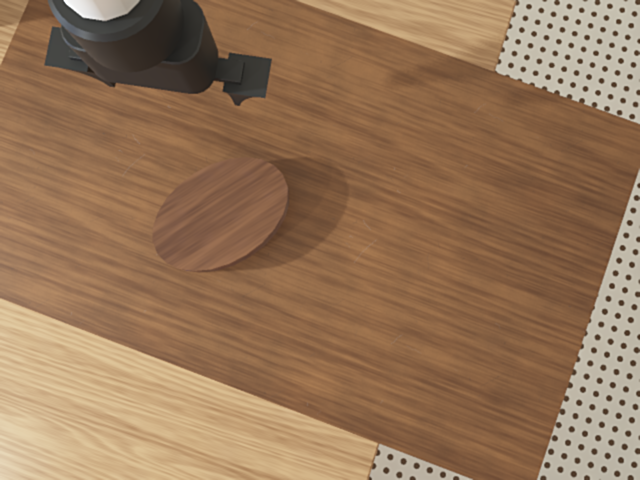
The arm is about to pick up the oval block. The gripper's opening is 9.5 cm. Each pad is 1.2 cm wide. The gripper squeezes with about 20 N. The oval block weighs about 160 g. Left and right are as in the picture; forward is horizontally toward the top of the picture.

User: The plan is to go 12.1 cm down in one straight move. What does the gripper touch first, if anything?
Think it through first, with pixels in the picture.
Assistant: Path of the gripper's tip: (176, 89) to (204, 131)
Height above the table: 11.3 cm to -0.9 cm
After 11.4 cm, a finger hits the table at (250, 141).
Answer: The table
